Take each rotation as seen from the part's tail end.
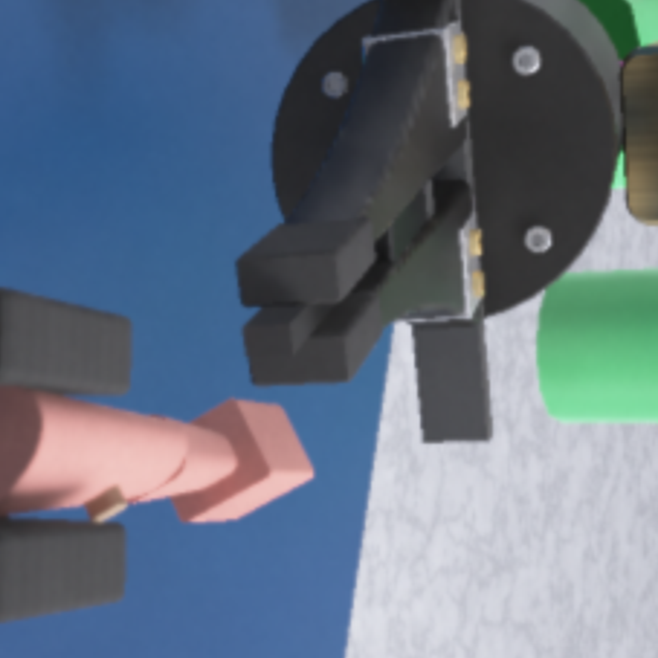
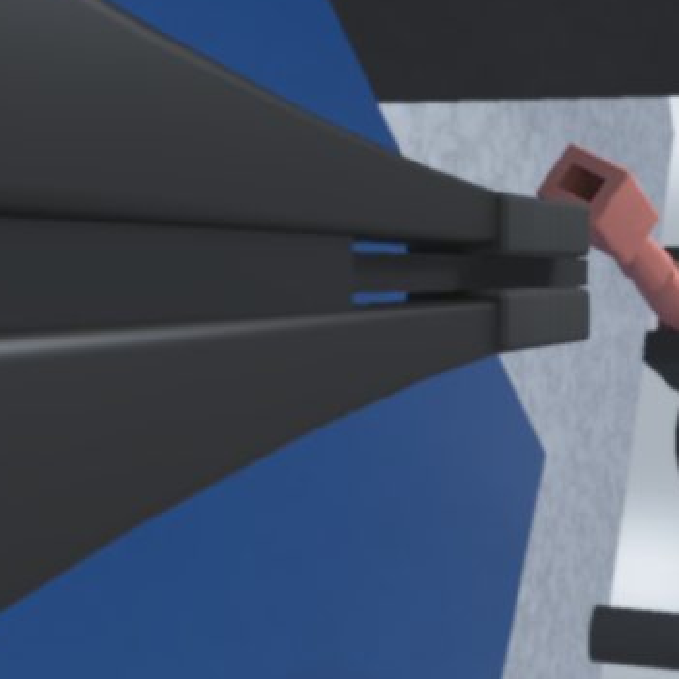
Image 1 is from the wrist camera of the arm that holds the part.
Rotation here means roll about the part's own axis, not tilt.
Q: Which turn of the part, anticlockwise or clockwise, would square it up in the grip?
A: Clockwise
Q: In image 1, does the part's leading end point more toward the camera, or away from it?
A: Away
